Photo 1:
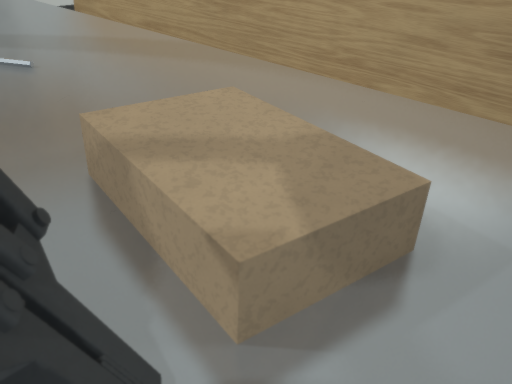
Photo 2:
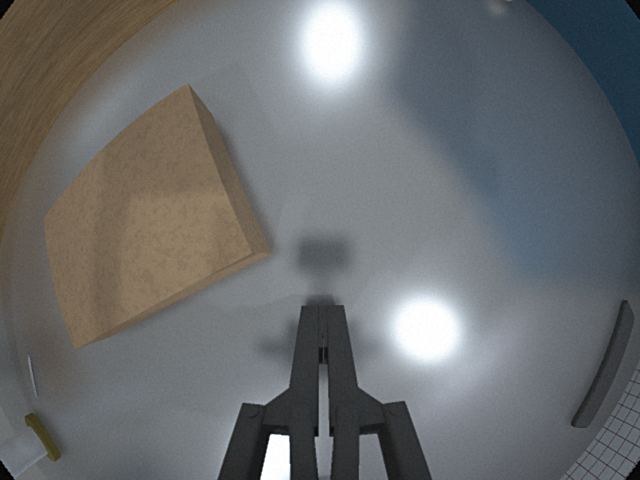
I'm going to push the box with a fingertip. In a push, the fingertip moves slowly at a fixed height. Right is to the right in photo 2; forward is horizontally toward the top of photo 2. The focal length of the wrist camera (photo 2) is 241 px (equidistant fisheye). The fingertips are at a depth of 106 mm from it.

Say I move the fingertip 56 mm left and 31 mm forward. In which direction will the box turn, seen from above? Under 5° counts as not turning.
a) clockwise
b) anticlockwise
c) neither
b

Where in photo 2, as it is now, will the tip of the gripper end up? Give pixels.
(207, 247)

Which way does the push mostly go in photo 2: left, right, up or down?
left

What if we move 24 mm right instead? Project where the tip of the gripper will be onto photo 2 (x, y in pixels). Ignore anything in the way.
(375, 314)

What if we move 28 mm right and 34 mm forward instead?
(383, 242)

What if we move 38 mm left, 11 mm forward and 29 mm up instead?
(214, 300)
